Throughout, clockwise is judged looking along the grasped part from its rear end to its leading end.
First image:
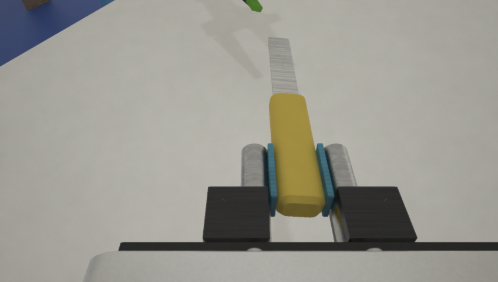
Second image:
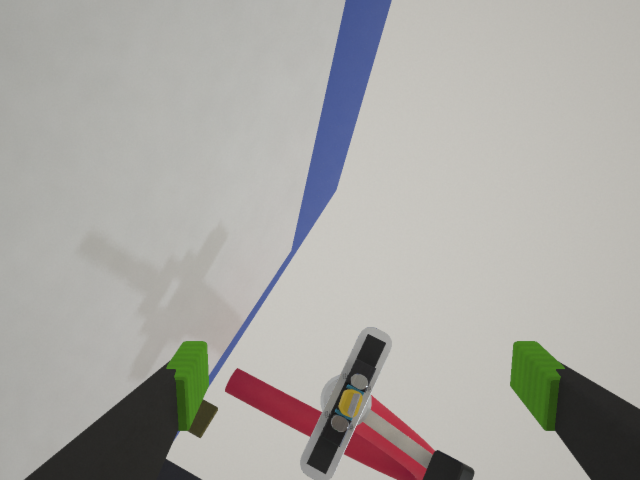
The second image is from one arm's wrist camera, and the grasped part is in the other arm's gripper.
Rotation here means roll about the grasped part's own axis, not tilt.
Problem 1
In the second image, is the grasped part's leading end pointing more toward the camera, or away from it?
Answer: Toward
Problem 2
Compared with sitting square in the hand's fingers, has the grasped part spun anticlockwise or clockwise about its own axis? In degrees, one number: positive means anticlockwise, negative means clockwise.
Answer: -6
